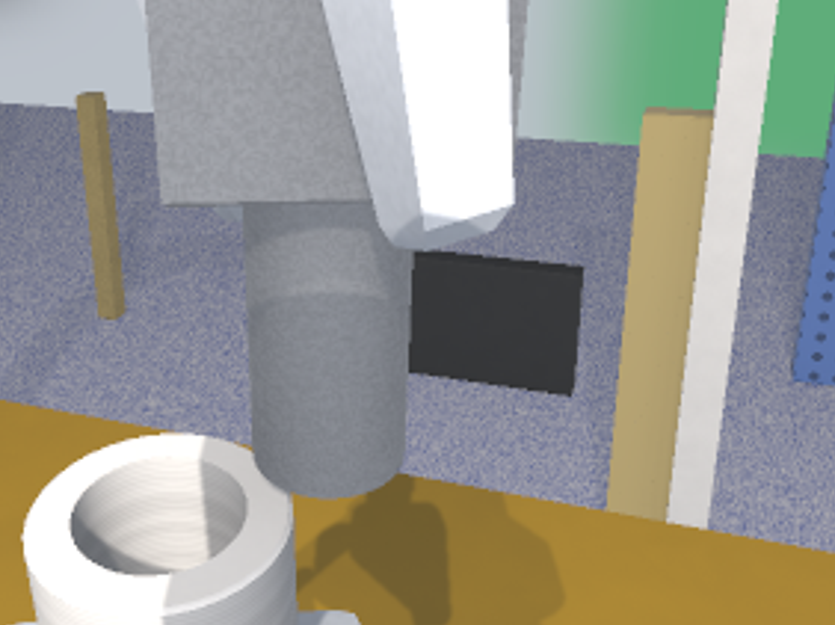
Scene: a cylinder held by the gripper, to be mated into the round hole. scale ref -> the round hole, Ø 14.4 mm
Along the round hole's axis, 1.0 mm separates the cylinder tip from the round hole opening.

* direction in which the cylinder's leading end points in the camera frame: [0.01, 0.89, 0.46]
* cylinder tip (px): [328, 448]
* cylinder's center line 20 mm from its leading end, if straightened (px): [325, 240]
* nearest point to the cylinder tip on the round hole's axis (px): [158, 502]
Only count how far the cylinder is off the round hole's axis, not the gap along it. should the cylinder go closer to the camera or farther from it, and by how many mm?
closer to the camera, 5 mm
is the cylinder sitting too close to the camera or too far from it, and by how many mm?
too far from the camera, 5 mm
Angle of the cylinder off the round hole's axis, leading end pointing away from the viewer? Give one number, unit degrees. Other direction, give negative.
0
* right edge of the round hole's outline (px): [247, 505]
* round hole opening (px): [159, 512]
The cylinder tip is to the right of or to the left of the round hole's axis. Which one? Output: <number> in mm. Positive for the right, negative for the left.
14
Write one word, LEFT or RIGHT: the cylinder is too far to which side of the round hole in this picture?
RIGHT
